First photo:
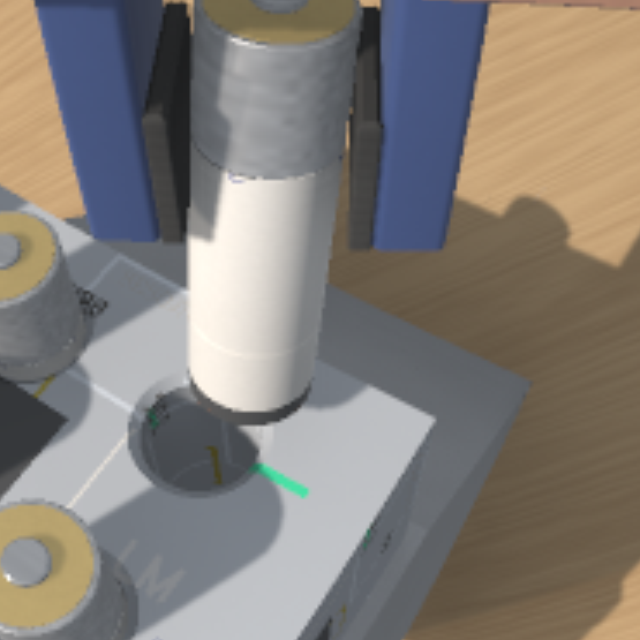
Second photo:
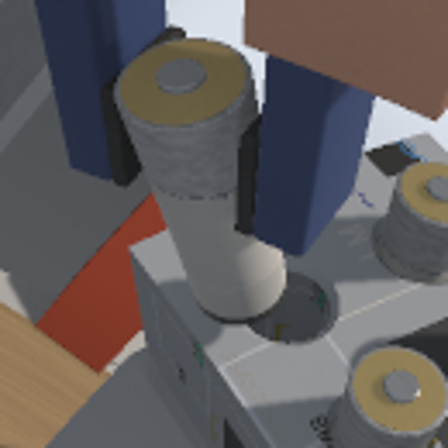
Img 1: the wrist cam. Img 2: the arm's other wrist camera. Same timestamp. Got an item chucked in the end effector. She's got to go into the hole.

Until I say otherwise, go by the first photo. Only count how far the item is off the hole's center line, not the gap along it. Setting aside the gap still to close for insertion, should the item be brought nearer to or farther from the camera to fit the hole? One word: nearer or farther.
nearer
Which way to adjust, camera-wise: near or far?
Near.
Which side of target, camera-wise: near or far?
Far.
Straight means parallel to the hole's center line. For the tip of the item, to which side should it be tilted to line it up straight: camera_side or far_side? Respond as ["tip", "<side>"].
["tip", "far_side"]
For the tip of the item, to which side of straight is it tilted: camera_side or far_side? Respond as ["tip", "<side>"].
["tip", "camera_side"]
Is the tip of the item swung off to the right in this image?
No.
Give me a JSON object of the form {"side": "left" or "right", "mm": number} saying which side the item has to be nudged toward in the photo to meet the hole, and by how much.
{"side": "left", "mm": 6.6}
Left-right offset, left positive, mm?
-6.6 mm
